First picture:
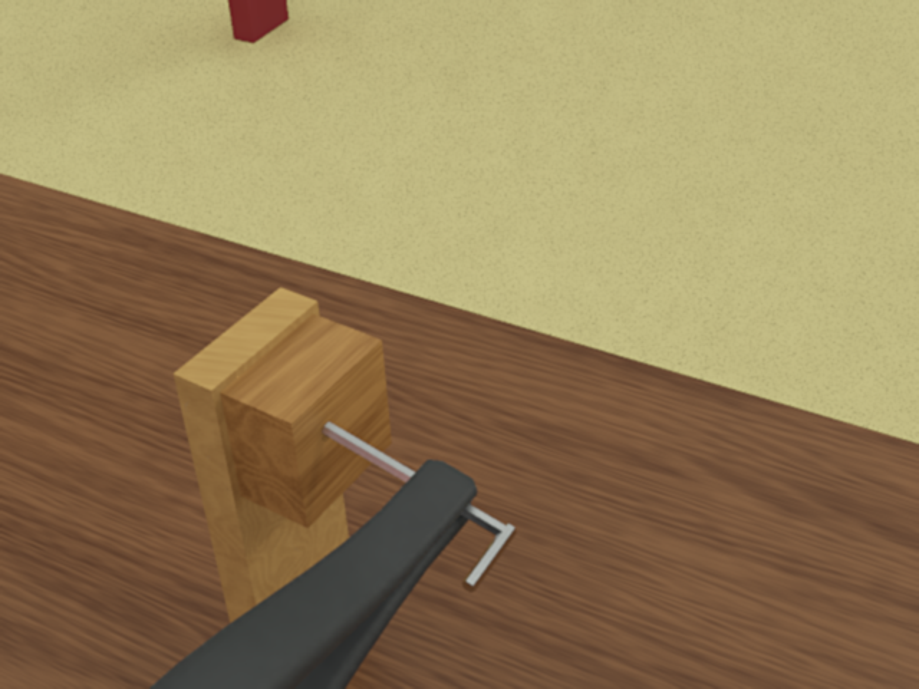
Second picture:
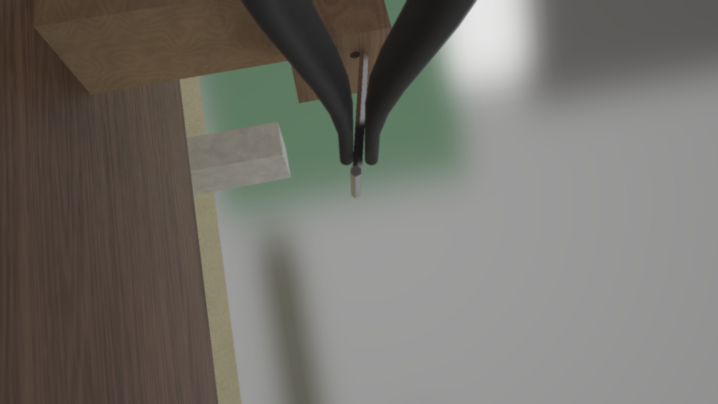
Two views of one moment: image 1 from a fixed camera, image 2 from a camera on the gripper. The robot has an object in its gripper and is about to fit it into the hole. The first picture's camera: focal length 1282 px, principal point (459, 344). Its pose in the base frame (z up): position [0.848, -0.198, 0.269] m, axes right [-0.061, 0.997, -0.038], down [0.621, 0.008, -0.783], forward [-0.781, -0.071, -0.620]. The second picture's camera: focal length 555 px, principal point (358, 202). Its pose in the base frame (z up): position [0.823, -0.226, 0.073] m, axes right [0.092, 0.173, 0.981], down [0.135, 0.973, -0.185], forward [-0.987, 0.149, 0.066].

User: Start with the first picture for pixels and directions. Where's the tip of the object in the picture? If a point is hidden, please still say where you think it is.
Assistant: (325, 427)
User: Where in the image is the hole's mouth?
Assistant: (326, 434)
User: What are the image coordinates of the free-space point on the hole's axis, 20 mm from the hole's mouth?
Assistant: (406, 468)
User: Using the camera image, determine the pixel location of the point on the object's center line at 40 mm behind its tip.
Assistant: (491, 525)
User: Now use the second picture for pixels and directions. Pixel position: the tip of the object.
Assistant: (364, 53)
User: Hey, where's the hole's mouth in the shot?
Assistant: (355, 54)
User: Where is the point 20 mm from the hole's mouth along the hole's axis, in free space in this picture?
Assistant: (368, 112)
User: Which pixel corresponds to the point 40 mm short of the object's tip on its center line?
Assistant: (356, 179)
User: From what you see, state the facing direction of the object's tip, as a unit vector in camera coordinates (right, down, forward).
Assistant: [0.05, -0.95, 0.31]
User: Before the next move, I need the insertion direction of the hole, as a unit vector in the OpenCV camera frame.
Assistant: [-0.20, -0.91, 0.35]
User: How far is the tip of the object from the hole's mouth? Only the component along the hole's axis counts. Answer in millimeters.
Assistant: 0.4 mm
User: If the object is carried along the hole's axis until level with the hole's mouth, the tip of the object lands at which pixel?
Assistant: (363, 52)
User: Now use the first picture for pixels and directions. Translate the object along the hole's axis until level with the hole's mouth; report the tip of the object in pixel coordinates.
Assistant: (323, 426)
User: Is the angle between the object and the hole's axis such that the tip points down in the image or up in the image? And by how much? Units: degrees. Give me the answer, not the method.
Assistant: up, 6.9°
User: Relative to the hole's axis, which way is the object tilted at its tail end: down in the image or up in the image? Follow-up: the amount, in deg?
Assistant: down, 6.9°
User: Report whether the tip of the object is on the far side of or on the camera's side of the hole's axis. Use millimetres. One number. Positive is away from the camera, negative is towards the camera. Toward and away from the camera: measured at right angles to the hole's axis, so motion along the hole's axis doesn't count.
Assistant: -2.4
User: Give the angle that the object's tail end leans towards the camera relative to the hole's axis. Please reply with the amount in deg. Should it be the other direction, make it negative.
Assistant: -13.0
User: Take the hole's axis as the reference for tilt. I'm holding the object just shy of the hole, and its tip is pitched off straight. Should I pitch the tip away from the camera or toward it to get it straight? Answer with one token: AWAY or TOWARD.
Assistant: AWAY
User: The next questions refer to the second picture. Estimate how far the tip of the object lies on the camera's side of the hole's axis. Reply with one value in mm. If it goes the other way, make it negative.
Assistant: 0.3
